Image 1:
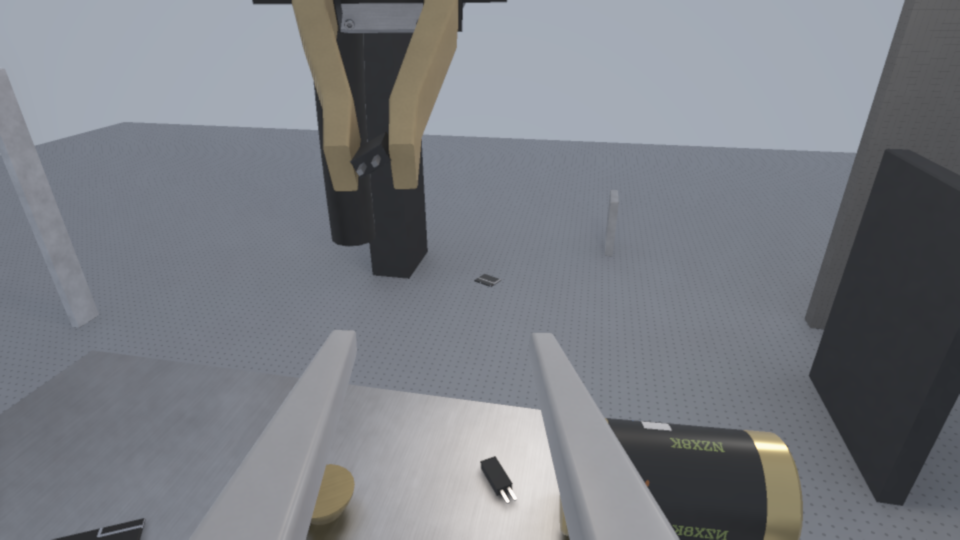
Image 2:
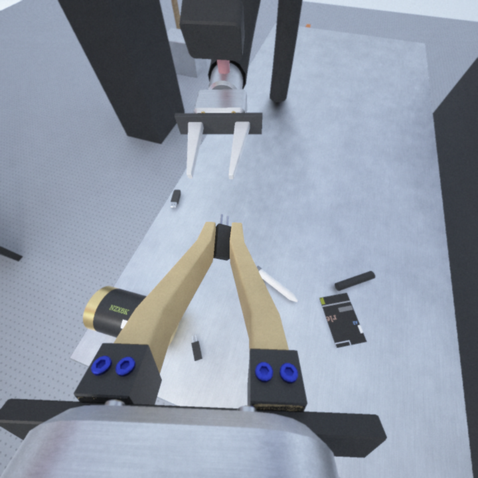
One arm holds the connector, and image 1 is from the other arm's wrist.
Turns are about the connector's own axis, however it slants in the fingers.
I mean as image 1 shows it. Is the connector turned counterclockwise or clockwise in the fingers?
counterclockwise
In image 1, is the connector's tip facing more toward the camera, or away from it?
toward
